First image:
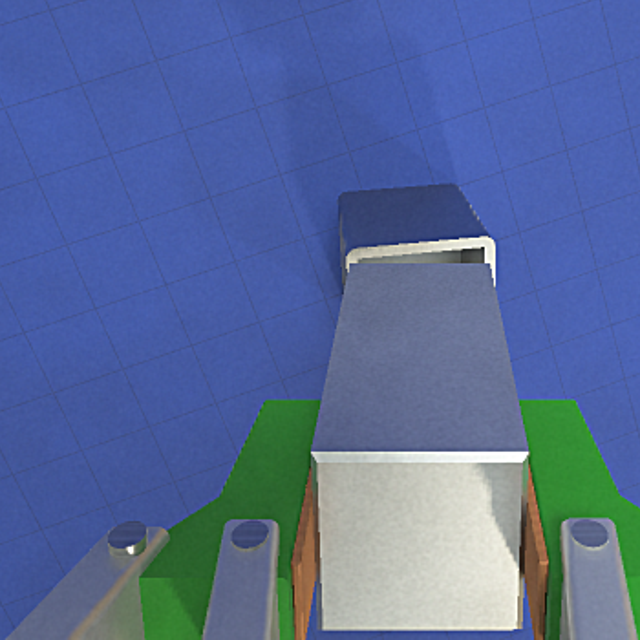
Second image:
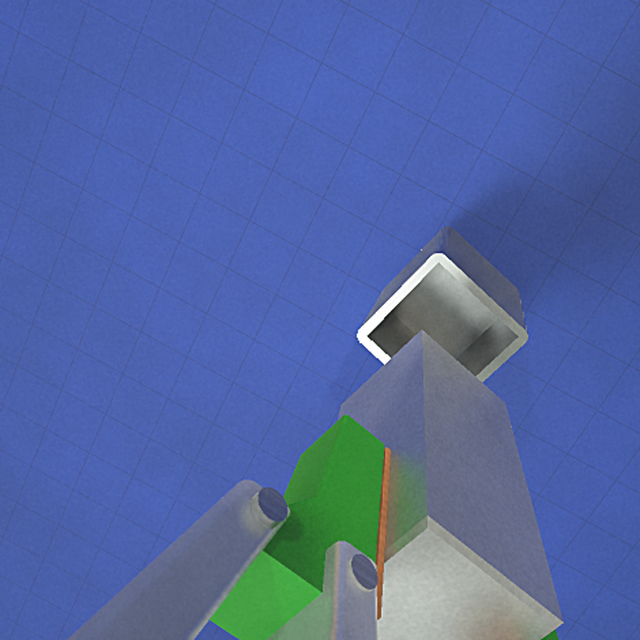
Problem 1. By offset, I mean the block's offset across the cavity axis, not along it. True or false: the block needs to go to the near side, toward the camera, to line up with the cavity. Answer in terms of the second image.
True
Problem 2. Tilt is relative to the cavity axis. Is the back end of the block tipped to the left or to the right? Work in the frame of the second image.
right
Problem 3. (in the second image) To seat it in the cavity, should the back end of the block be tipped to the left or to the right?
left
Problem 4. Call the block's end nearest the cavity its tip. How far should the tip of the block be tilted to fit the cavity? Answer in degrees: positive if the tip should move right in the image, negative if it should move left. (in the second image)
+8°
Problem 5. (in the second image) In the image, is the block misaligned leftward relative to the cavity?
Yes
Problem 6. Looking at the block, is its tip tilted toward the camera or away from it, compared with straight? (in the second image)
toward
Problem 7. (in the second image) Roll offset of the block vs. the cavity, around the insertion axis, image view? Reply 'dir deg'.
cw 2
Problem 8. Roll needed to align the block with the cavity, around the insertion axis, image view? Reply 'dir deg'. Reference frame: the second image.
ccw 2
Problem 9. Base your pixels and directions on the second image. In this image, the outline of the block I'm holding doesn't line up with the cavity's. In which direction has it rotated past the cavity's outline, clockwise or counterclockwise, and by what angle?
Clockwise, 2°.
